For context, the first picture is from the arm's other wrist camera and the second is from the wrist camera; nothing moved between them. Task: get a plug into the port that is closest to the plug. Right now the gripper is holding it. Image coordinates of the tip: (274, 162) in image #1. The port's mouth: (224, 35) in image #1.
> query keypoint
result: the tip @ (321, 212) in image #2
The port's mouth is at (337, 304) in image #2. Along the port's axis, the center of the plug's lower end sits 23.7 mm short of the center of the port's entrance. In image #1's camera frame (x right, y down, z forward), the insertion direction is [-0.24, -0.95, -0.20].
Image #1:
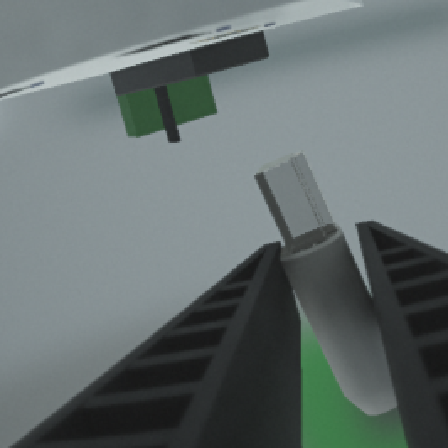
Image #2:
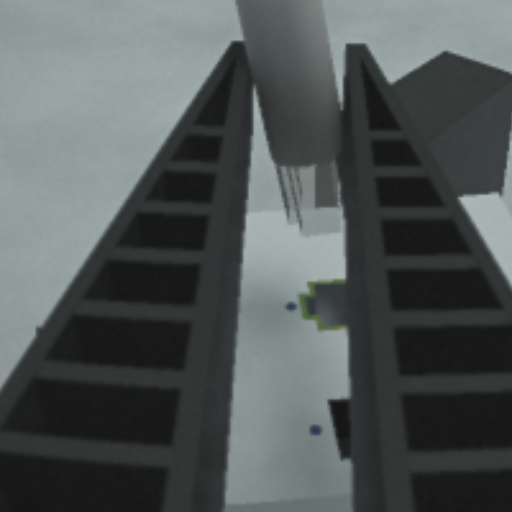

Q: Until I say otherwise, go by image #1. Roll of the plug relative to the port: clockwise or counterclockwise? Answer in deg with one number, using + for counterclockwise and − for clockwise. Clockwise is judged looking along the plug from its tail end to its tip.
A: -8
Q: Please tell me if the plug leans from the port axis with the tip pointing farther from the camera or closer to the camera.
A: farther
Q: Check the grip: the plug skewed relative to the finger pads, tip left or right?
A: left
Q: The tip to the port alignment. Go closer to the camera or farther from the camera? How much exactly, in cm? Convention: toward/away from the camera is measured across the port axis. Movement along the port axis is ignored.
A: 0.42 cm farther
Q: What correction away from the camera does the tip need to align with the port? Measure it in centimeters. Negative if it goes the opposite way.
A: 0.42
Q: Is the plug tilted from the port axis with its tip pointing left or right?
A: left
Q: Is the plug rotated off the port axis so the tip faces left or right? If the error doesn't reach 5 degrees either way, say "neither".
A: left
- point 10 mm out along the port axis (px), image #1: (238, 89)
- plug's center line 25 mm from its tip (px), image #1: (331, 288)
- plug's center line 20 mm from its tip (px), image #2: (302, 115)
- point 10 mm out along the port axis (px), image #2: (339, 262)
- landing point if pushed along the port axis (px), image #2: (318, 317)
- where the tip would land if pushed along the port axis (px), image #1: (240, 30)
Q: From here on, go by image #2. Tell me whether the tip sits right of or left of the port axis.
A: left
